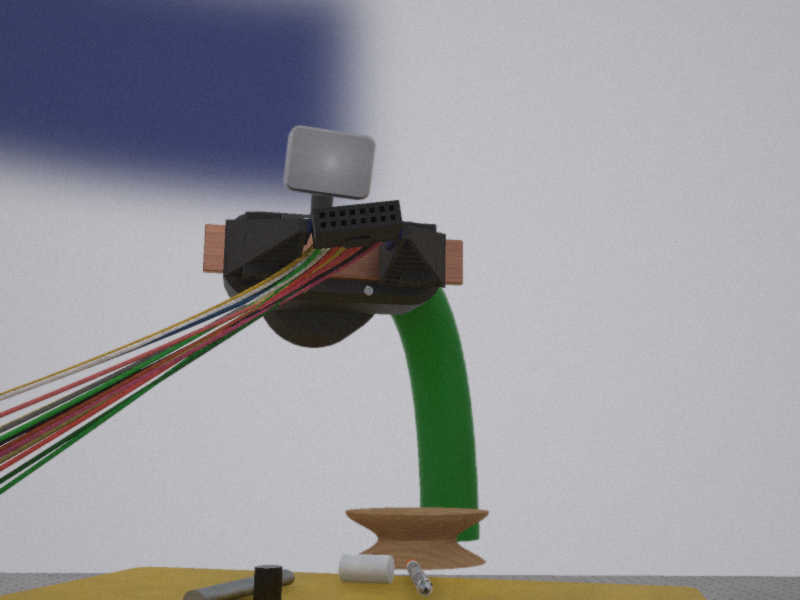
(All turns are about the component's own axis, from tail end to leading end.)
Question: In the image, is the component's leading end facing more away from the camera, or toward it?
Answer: Toward

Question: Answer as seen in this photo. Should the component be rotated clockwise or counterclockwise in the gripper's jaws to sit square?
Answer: Clockwise

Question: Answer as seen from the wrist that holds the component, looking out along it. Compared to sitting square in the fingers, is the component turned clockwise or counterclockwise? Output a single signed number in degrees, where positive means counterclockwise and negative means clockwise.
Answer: -9
